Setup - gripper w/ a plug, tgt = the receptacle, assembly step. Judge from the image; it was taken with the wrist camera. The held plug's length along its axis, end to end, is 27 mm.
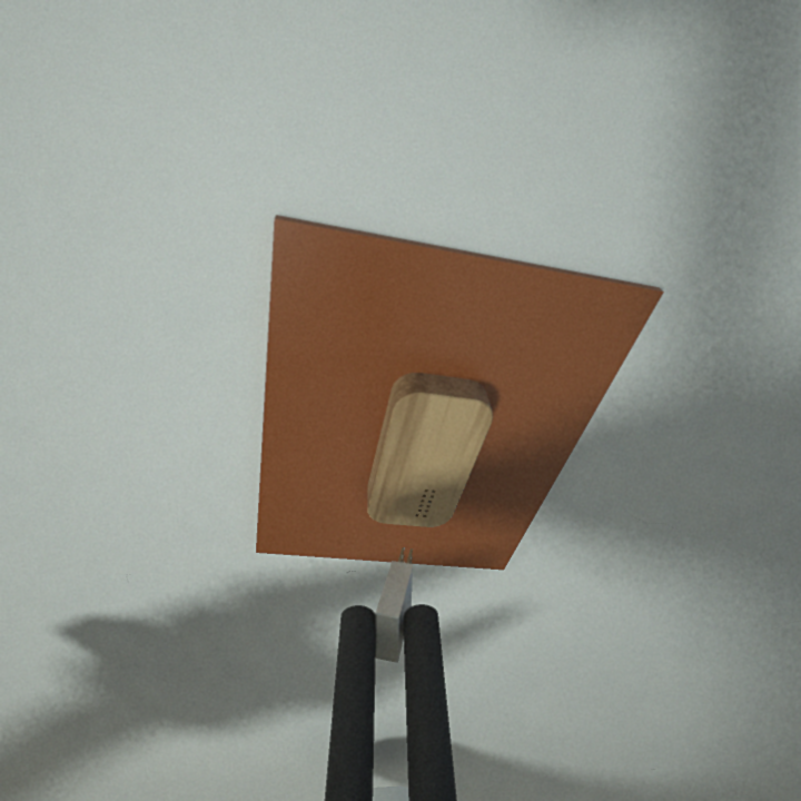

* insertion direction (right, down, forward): [-0.06, -0.61, 0.79]
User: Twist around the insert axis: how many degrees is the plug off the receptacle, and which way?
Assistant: 11.8°, counterclockwise
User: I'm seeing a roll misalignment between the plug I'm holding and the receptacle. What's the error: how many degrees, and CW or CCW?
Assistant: 11.8° CCW
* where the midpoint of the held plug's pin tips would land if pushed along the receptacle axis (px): [402, 508]
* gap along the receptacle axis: 22.1 mm
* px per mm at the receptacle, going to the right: 2.9
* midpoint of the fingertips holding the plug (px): [389, 619]
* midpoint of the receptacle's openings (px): [425, 503]
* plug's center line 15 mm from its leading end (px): [396, 603]
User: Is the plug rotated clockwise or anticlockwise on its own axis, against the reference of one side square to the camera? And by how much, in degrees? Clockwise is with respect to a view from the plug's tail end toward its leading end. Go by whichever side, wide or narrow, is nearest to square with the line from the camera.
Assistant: 10.5 degrees anticlockwise
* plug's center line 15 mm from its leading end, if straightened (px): [410, 612]
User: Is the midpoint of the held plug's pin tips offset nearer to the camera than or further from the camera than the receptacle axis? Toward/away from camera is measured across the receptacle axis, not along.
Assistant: further
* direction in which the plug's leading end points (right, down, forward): [0.20, -0.39, 0.90]
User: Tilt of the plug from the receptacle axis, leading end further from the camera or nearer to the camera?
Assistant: further
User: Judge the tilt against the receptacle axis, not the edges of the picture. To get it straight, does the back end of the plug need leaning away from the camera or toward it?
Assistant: Away from the camera
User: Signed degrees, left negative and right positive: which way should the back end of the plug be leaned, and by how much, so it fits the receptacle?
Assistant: +13.9°
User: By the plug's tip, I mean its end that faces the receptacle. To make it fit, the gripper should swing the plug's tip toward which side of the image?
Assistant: Left
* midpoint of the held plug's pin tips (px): [407, 565]
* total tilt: 20.9 degrees
